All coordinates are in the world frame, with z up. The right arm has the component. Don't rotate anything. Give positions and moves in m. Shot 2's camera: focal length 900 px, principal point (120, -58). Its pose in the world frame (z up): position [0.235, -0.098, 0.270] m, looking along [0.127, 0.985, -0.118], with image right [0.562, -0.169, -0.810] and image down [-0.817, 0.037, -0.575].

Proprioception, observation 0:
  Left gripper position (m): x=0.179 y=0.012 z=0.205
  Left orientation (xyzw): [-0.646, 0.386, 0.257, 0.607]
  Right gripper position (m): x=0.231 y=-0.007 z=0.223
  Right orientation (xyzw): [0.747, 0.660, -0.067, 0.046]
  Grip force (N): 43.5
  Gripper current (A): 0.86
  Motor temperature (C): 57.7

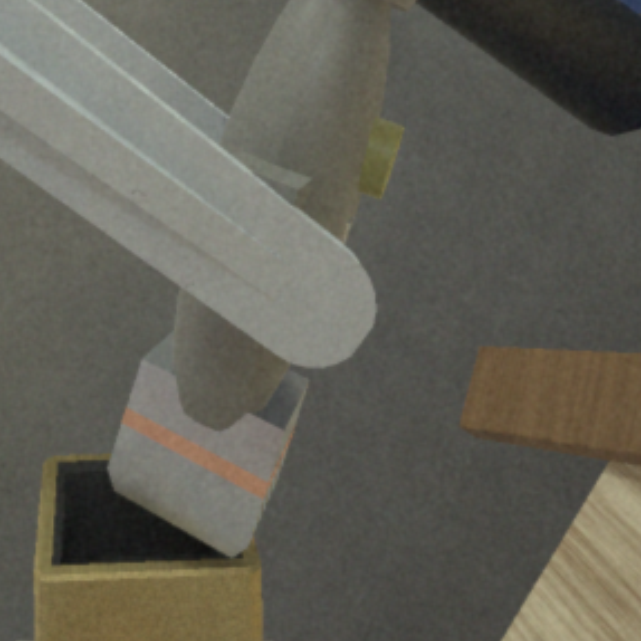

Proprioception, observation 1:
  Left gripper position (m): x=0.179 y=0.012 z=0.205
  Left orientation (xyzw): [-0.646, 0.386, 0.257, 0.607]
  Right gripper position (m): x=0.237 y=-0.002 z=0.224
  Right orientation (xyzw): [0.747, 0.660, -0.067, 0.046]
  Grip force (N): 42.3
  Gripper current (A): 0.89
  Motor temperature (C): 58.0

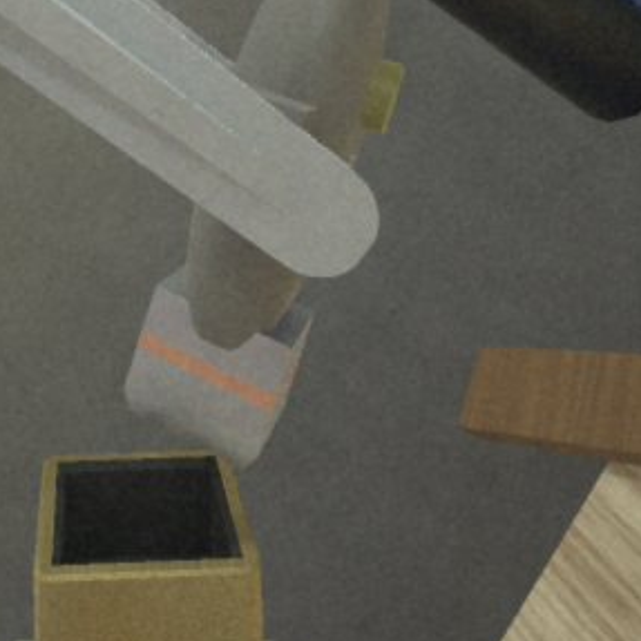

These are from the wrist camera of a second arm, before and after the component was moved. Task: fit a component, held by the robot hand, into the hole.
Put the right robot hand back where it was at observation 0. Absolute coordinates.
x=0.231 y=-0.007 z=0.223
